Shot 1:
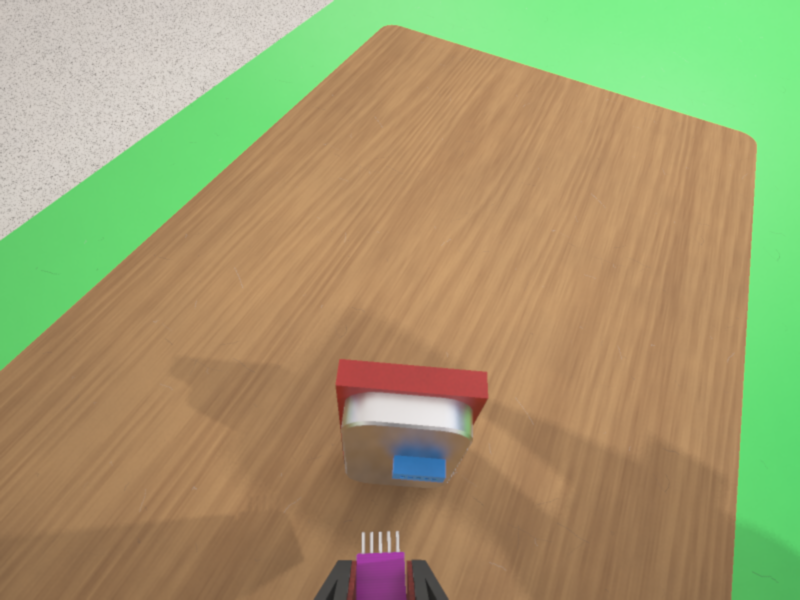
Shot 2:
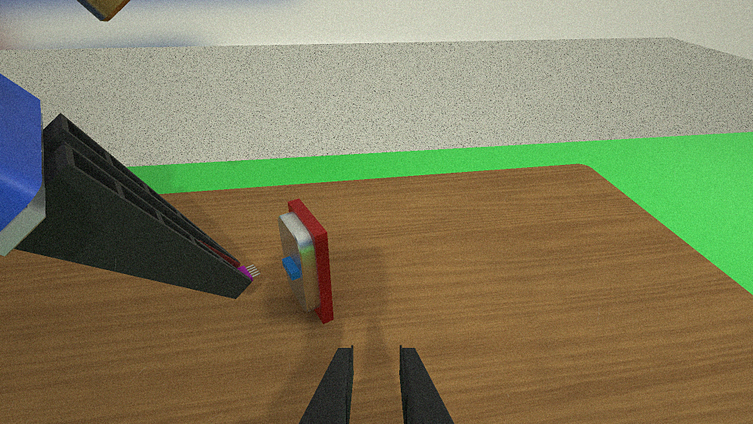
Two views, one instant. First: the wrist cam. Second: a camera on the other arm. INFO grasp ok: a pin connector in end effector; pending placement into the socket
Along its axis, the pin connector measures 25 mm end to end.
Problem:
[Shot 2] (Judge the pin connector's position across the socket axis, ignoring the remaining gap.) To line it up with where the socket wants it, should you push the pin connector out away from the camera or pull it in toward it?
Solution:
Pull in
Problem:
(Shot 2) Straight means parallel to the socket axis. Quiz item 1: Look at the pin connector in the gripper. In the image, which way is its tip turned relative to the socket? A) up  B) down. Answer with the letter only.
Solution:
A
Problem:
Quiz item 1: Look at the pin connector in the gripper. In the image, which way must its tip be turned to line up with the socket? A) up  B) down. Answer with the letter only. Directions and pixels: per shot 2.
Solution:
B
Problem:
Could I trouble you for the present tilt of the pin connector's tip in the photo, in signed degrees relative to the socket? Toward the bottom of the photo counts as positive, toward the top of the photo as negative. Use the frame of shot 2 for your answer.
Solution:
-4.0°
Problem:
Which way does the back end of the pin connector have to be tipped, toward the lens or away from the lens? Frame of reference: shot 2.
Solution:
Away from the lens
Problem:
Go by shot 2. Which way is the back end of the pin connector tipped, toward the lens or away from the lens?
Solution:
Toward the lens
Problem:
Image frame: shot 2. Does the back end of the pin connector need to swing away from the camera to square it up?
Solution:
Yes
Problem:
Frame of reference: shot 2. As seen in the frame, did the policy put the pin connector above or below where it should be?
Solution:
Above
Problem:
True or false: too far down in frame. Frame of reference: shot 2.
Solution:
False
